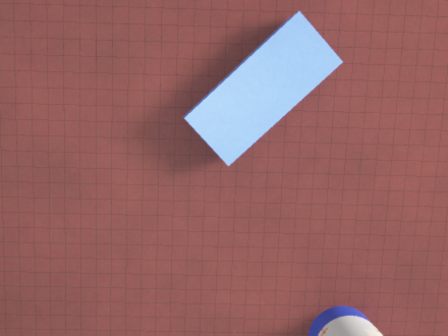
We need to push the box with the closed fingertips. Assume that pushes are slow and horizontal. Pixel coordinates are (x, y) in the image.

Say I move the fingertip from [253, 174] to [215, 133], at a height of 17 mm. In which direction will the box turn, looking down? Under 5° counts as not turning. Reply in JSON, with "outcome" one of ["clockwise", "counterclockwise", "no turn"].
{"outcome": "clockwise"}
